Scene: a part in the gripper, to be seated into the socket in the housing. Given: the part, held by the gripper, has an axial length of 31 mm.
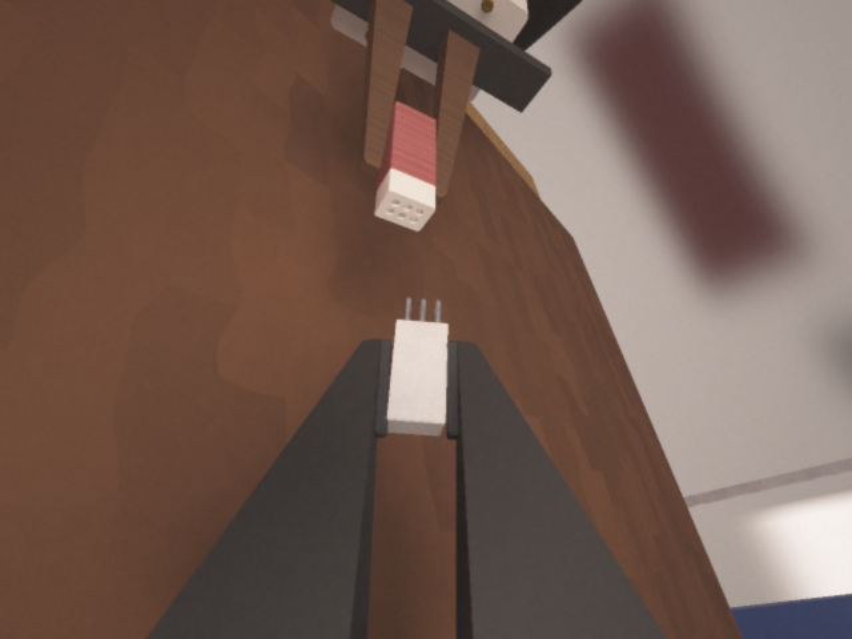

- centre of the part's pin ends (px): [422, 304]
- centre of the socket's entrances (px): [404, 212]
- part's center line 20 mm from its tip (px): [418, 380]
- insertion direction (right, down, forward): [0.02, -0.86, 0.51]
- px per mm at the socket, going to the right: 3.8
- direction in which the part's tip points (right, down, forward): [0.05, -0.84, 0.55]
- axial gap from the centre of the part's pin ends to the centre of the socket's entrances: 27.9 mm
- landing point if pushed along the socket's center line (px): [424, 218]

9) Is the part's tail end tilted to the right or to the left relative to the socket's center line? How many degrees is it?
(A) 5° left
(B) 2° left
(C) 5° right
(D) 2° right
B

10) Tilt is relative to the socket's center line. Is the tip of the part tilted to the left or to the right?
The tip is tilted to the right.

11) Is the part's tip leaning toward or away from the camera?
It's leaning away from the camera.

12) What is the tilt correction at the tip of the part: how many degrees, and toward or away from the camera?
2° toward the camera

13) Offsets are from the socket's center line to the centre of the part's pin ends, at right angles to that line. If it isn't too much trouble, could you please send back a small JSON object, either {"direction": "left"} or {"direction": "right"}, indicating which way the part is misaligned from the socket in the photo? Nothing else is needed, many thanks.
{"direction": "right"}

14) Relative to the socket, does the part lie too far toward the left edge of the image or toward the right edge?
It lies too far toward the right edge.

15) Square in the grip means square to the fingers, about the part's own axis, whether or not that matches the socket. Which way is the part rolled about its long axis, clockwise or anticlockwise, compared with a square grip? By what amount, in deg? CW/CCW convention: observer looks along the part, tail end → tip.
clockwise, 3°

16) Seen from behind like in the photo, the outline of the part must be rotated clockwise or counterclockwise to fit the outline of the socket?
clockwise

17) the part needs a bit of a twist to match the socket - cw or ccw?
cw

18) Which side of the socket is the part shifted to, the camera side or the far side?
The far side, 2.1 mm.

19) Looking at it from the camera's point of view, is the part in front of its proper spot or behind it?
behind
